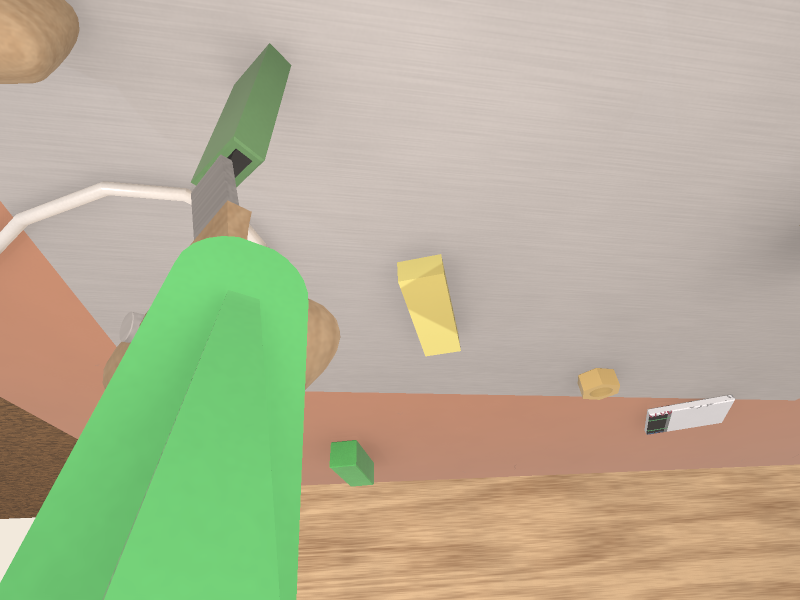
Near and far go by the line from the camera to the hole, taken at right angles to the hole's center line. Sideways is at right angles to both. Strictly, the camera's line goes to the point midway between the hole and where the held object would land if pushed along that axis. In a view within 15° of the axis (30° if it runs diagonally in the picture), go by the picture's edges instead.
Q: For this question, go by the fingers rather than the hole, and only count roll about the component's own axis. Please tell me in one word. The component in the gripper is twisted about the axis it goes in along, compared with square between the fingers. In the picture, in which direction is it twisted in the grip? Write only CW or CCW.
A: CW

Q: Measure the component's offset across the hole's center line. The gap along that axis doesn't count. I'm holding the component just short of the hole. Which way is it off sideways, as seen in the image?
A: Left.

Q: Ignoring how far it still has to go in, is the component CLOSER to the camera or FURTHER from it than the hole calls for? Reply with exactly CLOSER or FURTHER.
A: CLOSER

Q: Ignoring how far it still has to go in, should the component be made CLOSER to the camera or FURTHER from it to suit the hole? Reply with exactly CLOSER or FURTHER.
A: FURTHER

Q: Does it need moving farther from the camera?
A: Yes.

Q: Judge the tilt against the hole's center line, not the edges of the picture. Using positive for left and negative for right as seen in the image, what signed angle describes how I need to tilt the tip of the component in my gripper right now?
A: -15°

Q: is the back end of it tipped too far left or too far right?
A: right

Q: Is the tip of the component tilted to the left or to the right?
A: The tip is tilted to the left.
